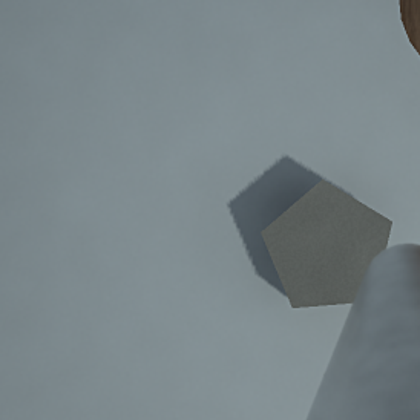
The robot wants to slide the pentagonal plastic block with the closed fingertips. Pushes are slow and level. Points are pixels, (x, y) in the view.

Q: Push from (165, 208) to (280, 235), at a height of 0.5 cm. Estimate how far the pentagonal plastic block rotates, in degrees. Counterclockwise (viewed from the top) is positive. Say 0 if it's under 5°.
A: 0
